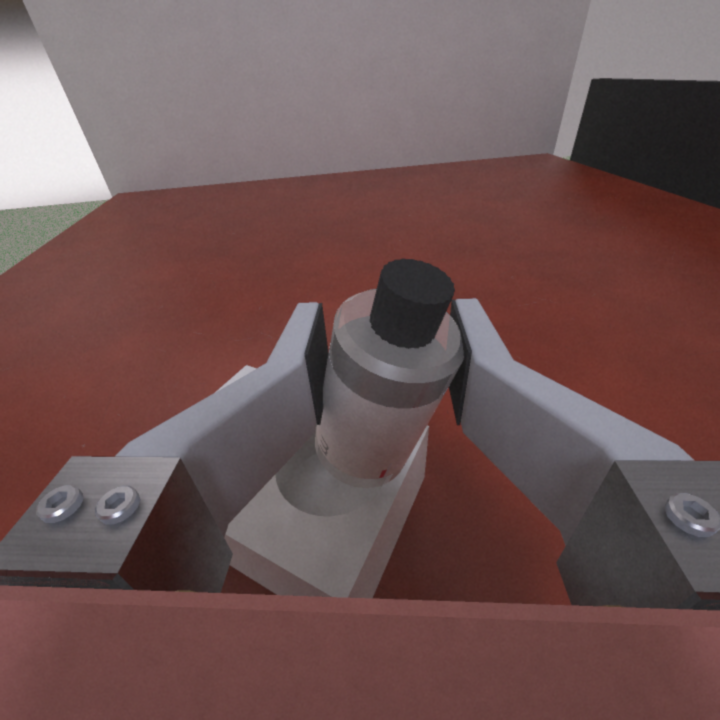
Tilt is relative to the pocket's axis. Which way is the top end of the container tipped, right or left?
It's tipped right.

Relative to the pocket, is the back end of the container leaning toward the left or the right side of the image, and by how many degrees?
Toward the right side, 12 degrees

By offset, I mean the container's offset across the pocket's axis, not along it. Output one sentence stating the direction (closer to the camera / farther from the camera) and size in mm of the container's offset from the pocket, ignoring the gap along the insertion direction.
The container is 4.4 mm closer to the camera.

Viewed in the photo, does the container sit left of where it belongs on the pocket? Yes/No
No

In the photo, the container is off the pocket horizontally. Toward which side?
The right side

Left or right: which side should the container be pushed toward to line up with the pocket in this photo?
left

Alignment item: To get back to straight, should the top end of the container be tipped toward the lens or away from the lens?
The top end should be tipped 10° away from the lens.

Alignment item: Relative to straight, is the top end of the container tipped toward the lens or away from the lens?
The top end is tipped 10° toward the lens.

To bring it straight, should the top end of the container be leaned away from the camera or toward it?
Lean it 10 degrees away from the camera.
